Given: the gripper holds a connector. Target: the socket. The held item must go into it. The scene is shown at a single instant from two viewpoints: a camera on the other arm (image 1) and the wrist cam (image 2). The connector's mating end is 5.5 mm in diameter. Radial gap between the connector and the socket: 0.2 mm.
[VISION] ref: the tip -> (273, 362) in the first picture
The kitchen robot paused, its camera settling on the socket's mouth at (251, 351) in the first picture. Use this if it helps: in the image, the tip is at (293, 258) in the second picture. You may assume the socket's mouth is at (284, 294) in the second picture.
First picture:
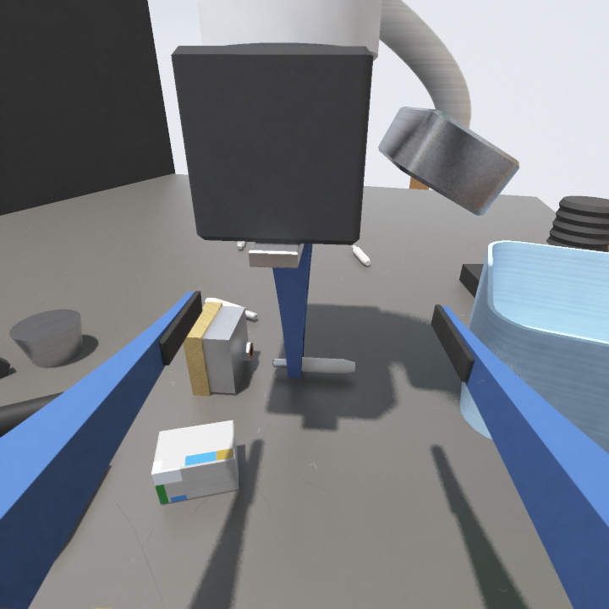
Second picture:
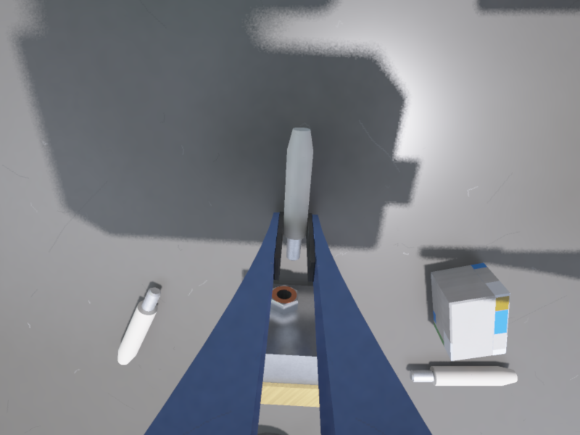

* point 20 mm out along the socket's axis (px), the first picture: (283, 352)
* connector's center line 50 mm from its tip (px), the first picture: (354, 367)
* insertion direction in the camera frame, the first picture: [-1.00, -0.04, 0.06]
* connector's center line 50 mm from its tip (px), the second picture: (301, 130)
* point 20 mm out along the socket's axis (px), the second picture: (286, 252)
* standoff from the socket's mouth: 0.014 m
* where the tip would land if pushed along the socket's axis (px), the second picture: (291, 285)
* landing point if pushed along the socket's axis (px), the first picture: (251, 361)
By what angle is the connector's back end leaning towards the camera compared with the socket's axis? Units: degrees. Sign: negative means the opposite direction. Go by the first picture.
0.0
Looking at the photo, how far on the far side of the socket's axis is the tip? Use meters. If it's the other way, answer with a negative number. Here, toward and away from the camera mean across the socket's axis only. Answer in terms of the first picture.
0.001
